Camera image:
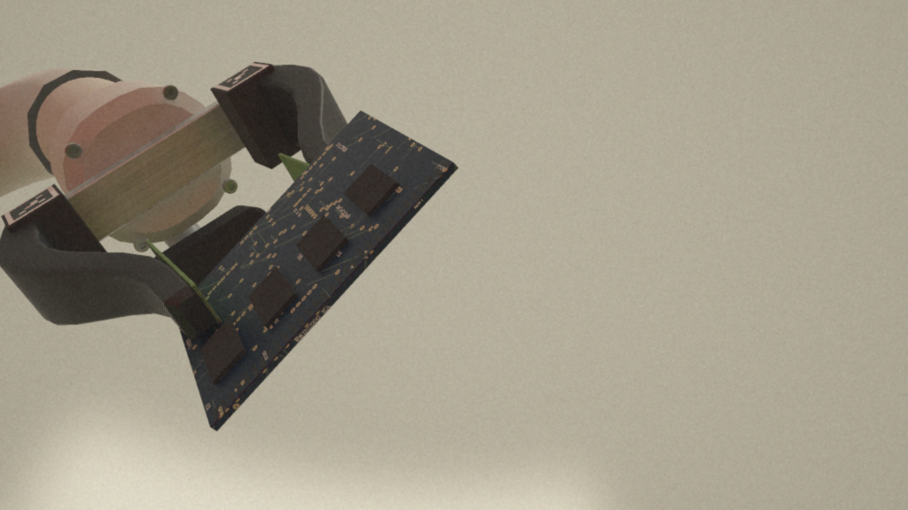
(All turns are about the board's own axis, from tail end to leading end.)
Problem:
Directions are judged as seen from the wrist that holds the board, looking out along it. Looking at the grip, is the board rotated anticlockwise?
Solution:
no
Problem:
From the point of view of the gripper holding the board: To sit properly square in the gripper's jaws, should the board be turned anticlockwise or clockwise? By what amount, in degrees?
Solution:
anticlockwise, 17°
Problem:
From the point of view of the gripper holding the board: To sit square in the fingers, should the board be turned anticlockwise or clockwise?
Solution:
anticlockwise
